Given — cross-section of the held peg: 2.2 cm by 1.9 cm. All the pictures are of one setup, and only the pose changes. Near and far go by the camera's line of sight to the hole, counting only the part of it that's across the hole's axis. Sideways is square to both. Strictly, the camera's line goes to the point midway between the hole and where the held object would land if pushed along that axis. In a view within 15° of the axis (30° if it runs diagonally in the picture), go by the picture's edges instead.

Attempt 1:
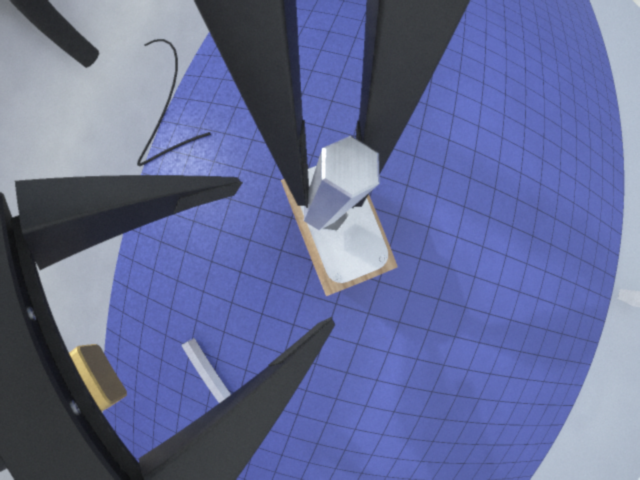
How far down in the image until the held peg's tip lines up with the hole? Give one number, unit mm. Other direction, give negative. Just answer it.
-2.6

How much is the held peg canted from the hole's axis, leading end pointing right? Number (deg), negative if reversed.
-9

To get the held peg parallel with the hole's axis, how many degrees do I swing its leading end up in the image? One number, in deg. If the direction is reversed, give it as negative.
3

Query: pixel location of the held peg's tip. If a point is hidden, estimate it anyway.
[319, 213]

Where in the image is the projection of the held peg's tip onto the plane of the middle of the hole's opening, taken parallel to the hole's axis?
[320, 217]

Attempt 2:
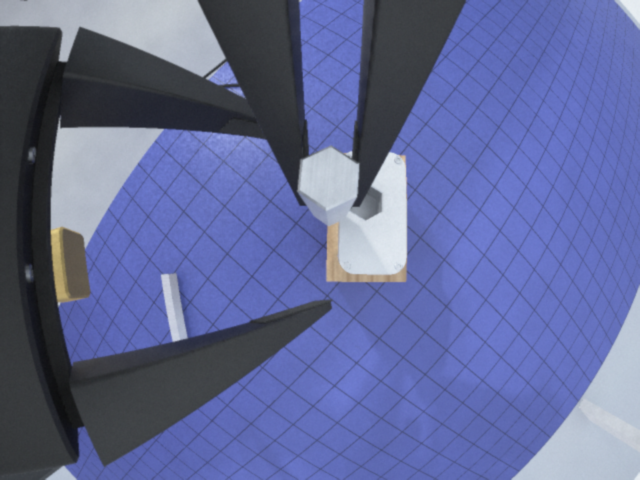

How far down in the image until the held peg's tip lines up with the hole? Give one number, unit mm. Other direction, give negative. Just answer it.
-6.8

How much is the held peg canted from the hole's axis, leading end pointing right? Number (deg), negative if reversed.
1

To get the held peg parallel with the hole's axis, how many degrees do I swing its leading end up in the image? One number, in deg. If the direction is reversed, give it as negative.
-2

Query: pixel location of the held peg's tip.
[330, 208]

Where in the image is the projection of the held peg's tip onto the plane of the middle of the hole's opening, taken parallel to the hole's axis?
[330, 211]

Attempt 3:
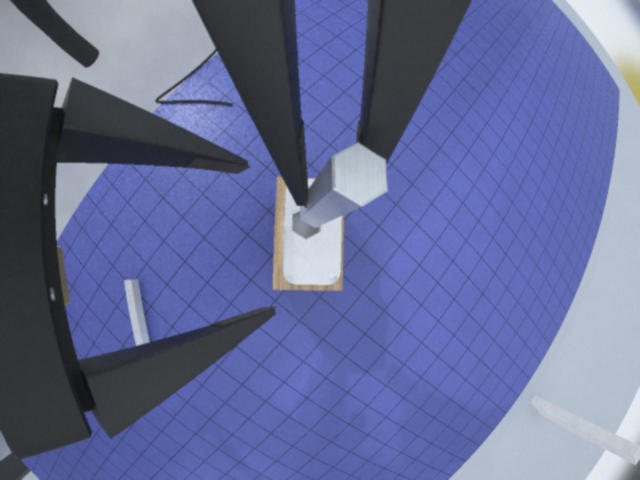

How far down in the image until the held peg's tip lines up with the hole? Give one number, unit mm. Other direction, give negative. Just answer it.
2.9

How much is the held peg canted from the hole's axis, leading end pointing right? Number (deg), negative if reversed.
-3

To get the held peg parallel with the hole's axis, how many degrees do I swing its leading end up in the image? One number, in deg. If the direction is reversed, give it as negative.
0

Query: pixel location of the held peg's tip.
[314, 210]

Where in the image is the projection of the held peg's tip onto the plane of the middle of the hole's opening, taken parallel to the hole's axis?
[307, 219]

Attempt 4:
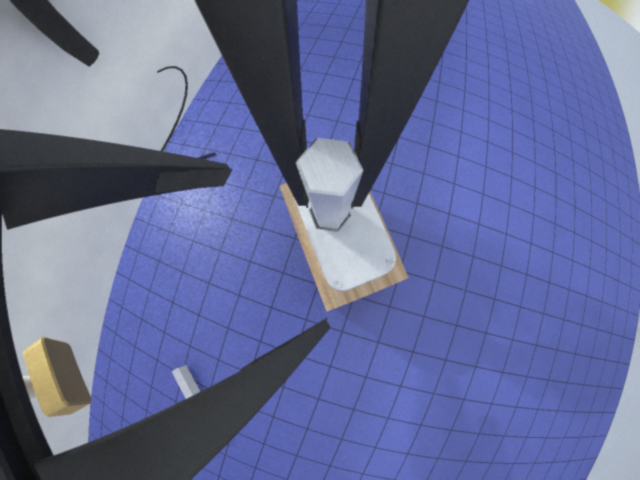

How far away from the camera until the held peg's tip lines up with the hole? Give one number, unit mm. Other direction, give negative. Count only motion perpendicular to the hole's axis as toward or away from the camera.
0.9

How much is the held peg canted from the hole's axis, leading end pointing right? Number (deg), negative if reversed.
-1

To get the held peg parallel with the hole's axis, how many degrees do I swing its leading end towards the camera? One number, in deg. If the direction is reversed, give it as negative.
8

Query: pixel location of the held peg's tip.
[330, 212]

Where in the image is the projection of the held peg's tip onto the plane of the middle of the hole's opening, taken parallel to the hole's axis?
[330, 213]

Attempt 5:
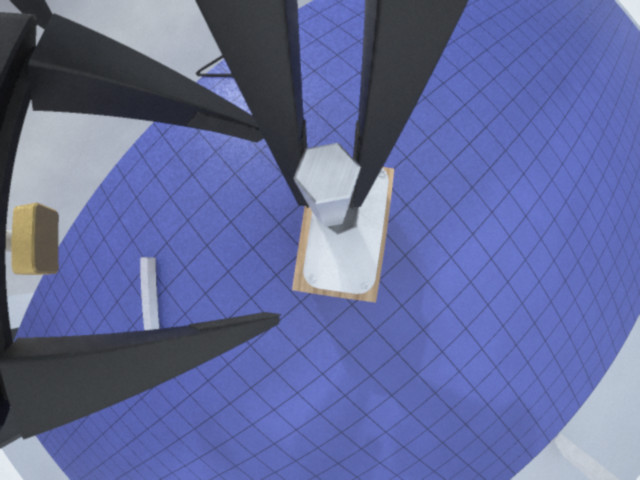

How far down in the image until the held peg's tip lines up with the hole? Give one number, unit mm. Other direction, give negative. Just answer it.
1.6

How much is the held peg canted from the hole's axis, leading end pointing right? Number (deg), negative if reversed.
1

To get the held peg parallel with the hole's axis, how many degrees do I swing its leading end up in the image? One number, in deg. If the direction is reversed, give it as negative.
0

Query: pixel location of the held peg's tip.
[330, 210]

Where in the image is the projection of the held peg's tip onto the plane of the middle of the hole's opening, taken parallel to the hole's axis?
[330, 211]

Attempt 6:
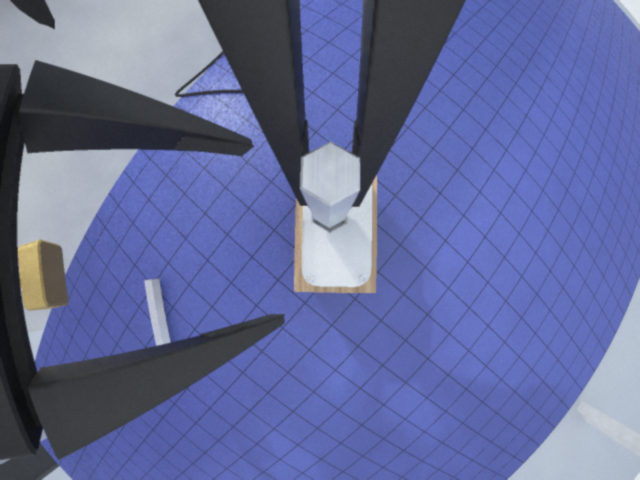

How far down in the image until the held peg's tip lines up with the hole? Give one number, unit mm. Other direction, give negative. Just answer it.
0.0

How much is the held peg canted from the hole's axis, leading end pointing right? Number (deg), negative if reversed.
0

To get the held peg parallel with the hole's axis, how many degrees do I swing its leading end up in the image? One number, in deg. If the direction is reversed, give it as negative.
0

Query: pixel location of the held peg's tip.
[329, 210]

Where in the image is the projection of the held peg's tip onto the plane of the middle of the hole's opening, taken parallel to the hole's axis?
[329, 212]

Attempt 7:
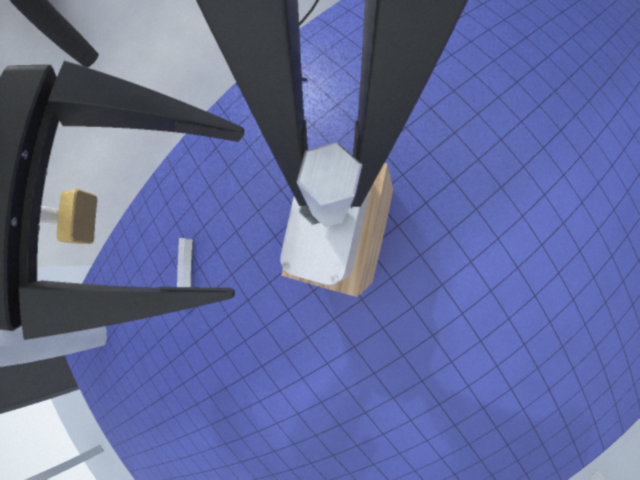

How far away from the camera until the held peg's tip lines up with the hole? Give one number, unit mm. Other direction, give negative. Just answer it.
11.4

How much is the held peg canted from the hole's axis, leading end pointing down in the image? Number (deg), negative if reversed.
7

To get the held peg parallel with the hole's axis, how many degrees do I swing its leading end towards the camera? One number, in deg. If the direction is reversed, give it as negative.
14

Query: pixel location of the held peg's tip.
[329, 210]

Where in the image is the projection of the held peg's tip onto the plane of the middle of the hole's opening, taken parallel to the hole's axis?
[332, 211]

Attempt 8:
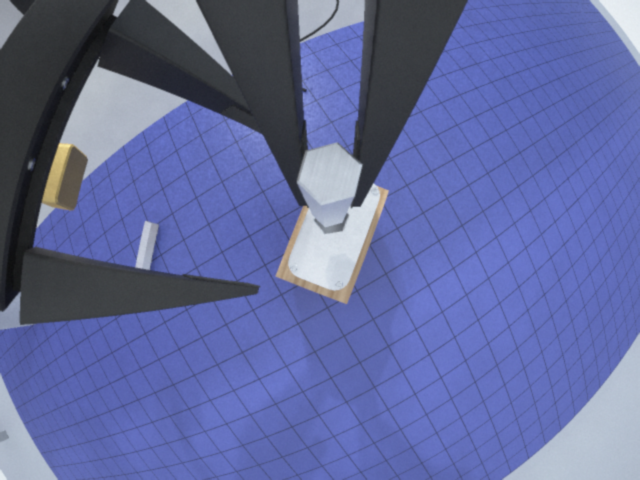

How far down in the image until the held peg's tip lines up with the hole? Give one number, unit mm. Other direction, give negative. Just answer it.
-0.3

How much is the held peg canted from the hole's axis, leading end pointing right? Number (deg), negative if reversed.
1

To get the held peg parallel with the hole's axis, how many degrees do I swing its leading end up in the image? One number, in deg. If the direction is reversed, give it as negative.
-3

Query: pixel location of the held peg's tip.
[329, 210]

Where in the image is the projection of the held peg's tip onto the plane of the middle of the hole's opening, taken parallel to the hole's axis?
[328, 217]
